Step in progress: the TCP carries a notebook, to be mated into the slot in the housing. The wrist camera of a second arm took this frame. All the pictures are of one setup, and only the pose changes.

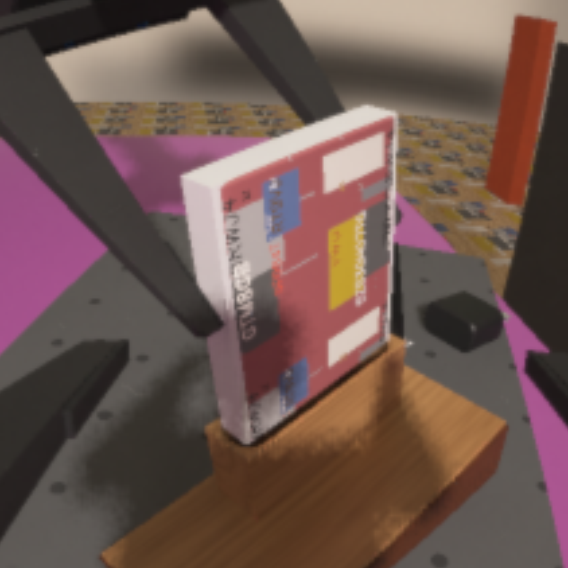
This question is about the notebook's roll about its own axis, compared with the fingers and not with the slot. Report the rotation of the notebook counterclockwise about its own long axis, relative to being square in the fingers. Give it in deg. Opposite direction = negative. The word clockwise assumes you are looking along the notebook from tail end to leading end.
0

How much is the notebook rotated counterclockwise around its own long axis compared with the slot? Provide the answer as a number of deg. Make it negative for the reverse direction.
0

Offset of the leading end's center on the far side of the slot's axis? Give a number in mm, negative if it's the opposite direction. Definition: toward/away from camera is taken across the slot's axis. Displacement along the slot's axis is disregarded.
0.0

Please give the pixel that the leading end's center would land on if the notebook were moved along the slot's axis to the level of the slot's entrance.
[312, 381]

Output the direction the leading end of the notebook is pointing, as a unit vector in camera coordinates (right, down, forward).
[0.05, 0.79, 0.61]

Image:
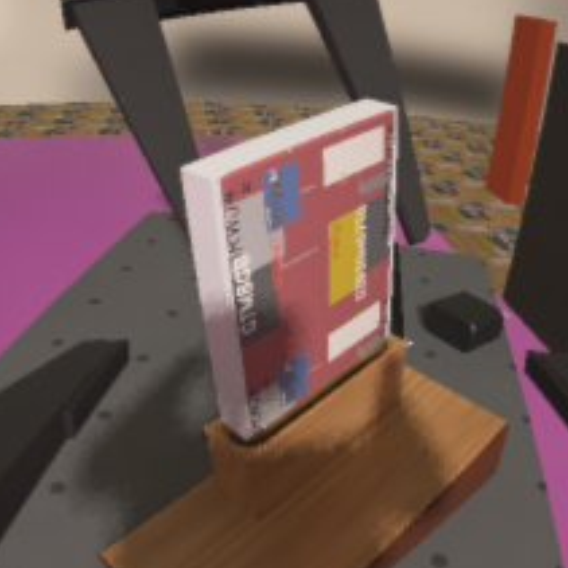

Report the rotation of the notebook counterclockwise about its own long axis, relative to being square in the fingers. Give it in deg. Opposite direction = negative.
24

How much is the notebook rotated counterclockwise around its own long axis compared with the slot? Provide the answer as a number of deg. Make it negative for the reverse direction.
0

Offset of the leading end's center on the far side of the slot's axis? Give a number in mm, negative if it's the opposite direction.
0.3

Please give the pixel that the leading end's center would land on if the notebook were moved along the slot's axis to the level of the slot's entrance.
[312, 380]

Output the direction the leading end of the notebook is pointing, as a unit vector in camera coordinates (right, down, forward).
[0.05, 0.79, 0.61]

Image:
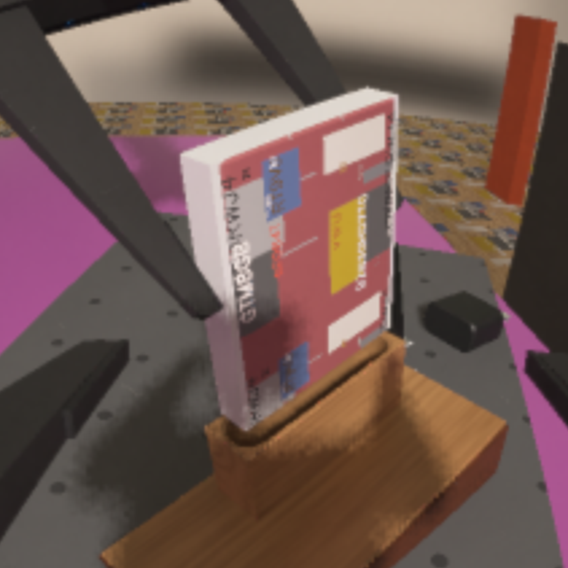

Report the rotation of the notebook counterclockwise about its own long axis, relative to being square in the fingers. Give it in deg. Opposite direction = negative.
0

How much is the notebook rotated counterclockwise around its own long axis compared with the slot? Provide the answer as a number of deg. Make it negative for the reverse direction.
0

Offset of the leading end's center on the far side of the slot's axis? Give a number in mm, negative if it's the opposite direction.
0.8

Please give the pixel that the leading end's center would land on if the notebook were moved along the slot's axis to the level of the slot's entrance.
[313, 380]

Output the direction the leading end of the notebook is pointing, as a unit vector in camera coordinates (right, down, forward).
[0.05, 0.79, 0.61]

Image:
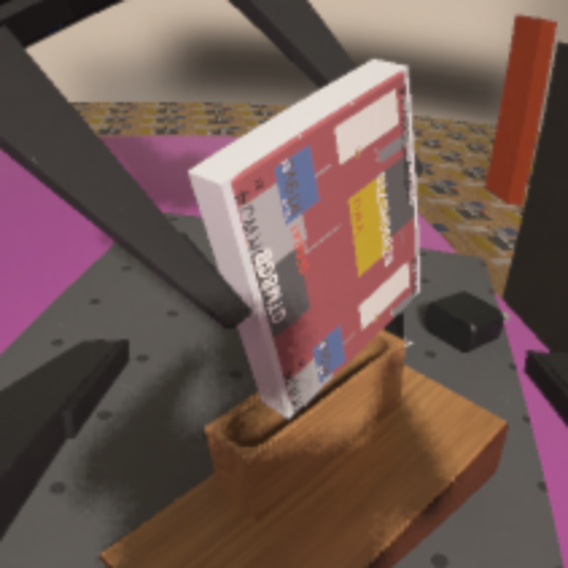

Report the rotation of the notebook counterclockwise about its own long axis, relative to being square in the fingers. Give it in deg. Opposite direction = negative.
0

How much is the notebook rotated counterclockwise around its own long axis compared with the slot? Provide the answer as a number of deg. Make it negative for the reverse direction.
1

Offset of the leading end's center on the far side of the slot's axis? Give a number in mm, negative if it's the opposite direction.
6.9

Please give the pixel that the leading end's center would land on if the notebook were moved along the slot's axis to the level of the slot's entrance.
[347, 368]

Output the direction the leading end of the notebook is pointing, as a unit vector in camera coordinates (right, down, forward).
[0.17, 0.69, 0.71]

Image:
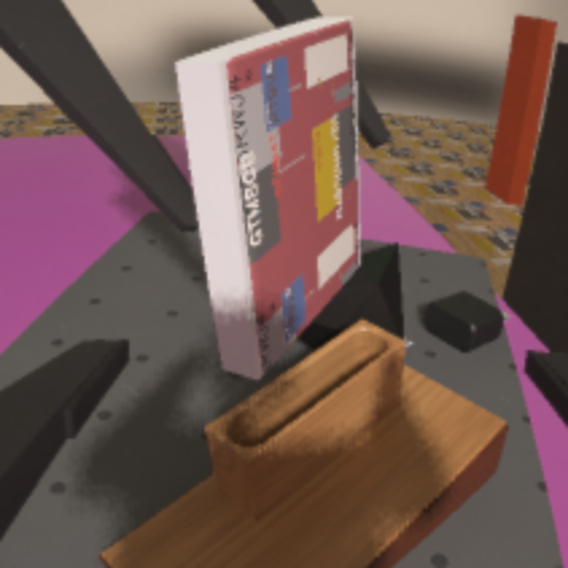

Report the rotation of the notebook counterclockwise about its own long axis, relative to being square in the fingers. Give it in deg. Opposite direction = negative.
17

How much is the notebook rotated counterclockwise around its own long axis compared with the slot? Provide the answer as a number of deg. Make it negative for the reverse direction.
17

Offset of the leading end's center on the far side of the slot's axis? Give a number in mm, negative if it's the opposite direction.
3.0

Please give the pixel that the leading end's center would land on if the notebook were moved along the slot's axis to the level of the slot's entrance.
[303, 376]

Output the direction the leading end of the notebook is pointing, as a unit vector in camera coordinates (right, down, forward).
[0.07, 0.82, 0.57]
